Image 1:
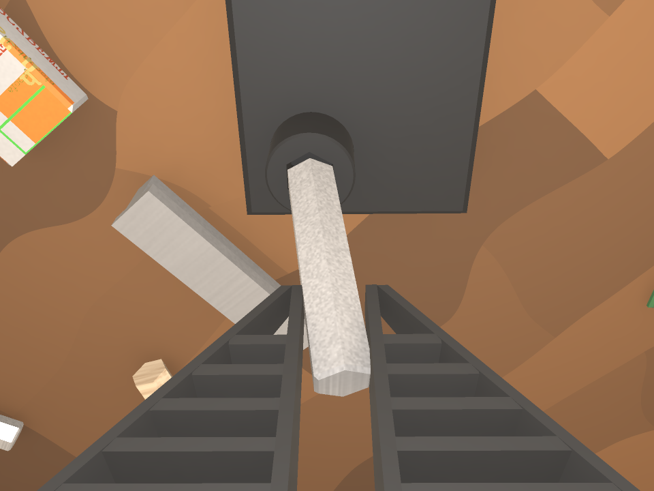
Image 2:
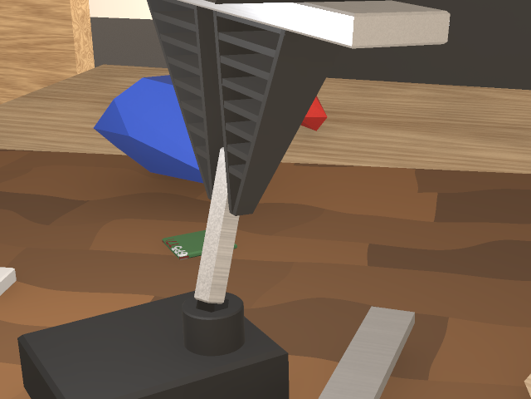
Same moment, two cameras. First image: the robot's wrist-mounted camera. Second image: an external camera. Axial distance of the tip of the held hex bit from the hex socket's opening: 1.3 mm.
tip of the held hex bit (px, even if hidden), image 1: (309, 175)
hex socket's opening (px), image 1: (310, 176)
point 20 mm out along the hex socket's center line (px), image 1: (305, 238)
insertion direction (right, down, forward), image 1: [0.01, -0.54, 0.84]
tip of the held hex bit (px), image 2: (209, 300)
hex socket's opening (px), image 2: (212, 304)
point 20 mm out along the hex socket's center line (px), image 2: (208, 229)
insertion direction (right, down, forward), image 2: [0.03, 0.94, 0.34]
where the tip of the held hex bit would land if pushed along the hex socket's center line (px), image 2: (209, 304)
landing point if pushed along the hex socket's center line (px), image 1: (310, 172)
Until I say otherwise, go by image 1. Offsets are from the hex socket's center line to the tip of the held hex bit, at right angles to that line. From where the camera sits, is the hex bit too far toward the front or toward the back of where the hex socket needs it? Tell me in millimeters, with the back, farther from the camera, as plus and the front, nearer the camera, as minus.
-0.9 mm
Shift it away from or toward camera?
Away
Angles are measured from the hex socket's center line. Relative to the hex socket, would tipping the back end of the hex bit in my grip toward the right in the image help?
No
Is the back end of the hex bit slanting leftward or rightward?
It slants rightward.
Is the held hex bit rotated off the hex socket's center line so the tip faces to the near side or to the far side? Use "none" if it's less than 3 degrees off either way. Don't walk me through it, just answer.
near side
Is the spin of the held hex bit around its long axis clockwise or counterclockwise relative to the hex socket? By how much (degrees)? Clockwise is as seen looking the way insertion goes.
0 degrees
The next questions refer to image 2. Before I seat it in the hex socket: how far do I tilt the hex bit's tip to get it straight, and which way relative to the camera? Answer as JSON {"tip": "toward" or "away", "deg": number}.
{"tip": "away", "deg": 15}
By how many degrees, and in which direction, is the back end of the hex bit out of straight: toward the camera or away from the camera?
15°, away from the camera
